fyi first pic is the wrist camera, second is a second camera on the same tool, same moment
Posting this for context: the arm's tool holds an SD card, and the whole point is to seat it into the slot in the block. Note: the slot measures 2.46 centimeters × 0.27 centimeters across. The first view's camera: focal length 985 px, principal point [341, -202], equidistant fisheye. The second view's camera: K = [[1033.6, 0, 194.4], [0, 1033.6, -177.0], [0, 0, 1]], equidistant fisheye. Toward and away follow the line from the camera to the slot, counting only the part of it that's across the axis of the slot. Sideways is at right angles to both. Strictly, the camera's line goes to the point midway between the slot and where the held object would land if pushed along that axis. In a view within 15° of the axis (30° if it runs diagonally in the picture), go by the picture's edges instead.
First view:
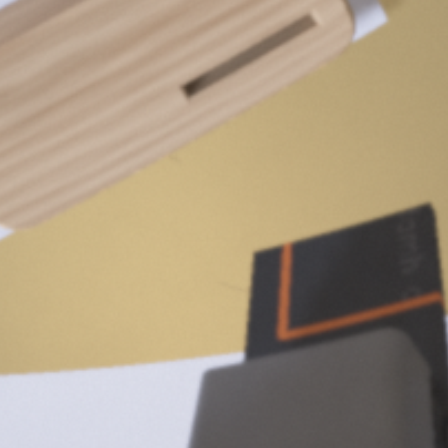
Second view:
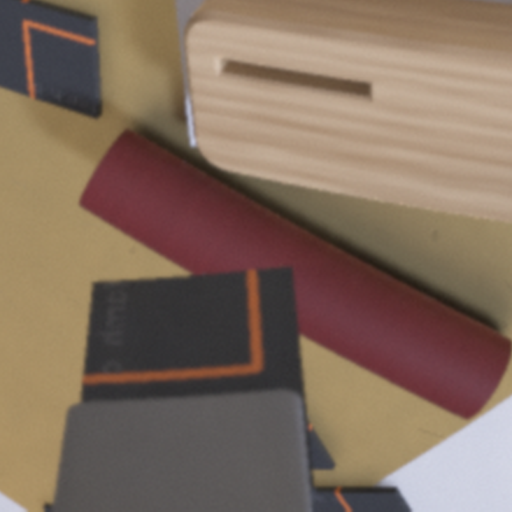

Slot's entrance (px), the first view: [252, 56]
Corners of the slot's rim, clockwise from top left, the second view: [217, 59], [368, 84], [368, 98], [219, 73]
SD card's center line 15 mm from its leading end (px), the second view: [192, 375]
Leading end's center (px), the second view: [192, 279]
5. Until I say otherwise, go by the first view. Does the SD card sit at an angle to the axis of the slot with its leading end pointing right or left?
Right
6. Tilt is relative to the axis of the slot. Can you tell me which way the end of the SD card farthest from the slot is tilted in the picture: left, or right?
Left
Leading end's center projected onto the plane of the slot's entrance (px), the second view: [315, 76]
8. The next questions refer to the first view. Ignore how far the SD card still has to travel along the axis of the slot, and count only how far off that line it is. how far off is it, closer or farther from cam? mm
farther, 1.0 mm
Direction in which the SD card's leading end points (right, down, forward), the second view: [0.00, -0.37, 0.93]
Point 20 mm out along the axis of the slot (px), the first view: [294, 115]
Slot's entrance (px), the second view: [291, 79]
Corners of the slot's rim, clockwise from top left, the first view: [183, 87], [313, 12], [319, 25], [190, 99]
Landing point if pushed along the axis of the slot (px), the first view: [234, 73]
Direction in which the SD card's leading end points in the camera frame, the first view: [0.00, -0.37, 0.93]
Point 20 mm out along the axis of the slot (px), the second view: [243, 157]
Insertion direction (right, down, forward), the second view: [0.41, -0.35, 0.84]
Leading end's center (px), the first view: [342, 232]
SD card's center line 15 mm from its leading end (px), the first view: [343, 324]
